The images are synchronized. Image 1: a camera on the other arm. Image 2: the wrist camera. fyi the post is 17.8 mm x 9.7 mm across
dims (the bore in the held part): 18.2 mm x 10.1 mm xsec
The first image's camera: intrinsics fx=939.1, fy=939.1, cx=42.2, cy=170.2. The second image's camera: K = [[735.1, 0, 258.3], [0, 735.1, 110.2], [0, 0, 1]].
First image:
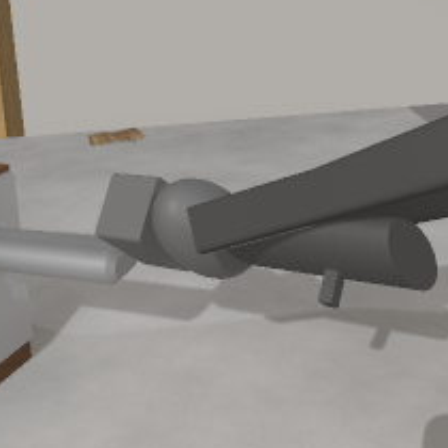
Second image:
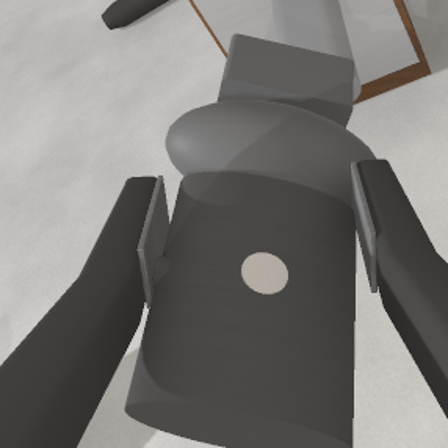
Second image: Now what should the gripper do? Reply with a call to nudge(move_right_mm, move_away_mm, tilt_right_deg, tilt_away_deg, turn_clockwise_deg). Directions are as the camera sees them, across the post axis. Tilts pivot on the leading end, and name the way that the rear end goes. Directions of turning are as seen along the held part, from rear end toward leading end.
nudge(7.4, 12.2, 10, -1, -37)
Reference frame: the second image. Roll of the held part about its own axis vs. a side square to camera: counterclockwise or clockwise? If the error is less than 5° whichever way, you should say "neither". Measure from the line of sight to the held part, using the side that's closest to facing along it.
Clockwise
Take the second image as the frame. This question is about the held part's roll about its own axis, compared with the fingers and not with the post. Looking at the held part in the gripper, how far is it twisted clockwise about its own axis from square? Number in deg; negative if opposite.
16
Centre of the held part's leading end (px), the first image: (129, 219)
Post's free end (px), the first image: (126, 262)
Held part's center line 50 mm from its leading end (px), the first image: (305, 242)
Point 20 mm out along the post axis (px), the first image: (195, 269)
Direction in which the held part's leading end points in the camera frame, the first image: [-0.74, -0.07, 0.66]
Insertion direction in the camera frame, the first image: [-0.85, -0.05, 0.53]
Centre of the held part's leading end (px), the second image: (285, 76)
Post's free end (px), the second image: (324, 102)
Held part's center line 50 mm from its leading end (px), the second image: (259, 278)
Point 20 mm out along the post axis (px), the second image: (336, 165)
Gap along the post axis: 3.9 mm
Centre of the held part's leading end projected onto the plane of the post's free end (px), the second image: (283, 65)
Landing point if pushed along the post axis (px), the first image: (116, 218)
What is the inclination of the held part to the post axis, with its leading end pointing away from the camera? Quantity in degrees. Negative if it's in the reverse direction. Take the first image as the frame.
10
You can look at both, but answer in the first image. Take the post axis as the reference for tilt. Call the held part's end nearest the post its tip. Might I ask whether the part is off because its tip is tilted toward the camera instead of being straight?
No
